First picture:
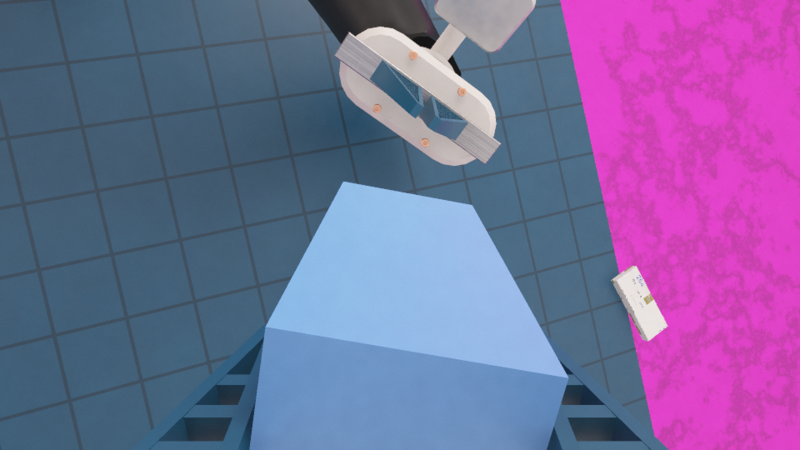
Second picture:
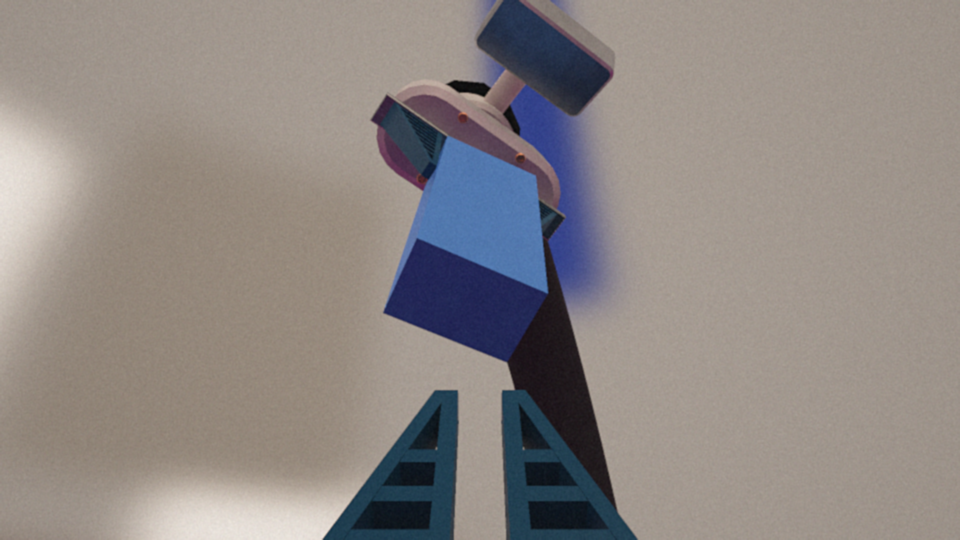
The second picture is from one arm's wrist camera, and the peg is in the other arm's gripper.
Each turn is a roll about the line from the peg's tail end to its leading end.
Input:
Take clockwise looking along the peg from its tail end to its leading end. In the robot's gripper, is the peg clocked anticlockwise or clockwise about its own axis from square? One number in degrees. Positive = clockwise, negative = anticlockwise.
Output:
10.6
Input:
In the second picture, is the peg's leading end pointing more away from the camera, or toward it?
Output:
Toward
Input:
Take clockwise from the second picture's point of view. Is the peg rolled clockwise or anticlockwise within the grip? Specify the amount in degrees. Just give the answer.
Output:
Anticlockwise, 10.6°
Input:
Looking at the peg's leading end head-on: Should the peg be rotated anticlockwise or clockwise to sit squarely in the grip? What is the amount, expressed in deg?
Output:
Clockwise, 10.6°
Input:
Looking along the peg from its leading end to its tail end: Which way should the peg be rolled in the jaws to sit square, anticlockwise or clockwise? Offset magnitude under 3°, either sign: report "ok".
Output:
Clockwise
